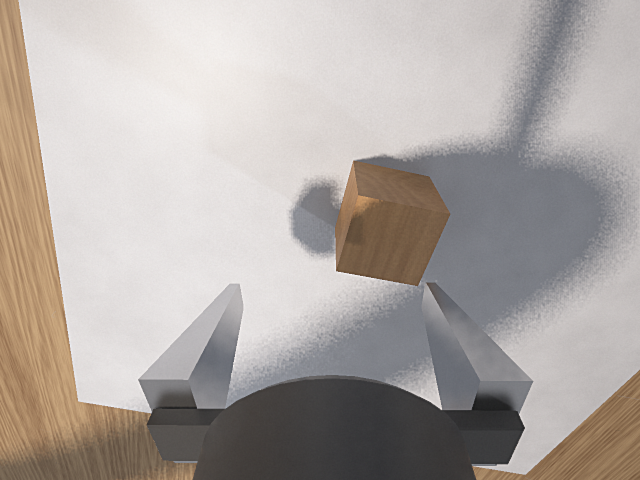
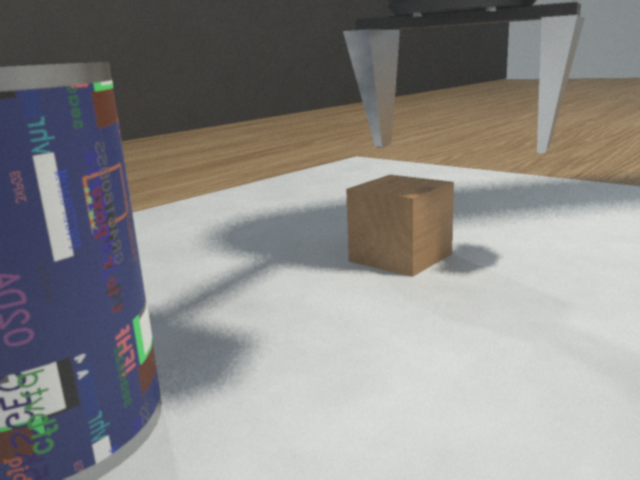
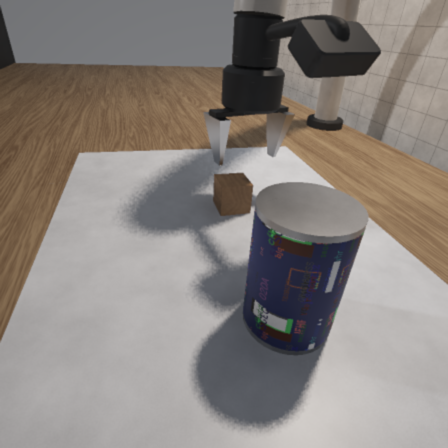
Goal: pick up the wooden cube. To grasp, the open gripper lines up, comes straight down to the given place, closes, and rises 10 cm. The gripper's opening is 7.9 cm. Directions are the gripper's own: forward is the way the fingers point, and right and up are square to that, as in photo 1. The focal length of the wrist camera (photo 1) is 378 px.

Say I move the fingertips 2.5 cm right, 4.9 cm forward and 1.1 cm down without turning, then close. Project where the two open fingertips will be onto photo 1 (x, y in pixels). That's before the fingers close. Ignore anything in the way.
(306, 252) and (448, 251)

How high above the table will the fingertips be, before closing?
1.0 cm

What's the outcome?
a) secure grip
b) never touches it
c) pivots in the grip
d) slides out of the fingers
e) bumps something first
a
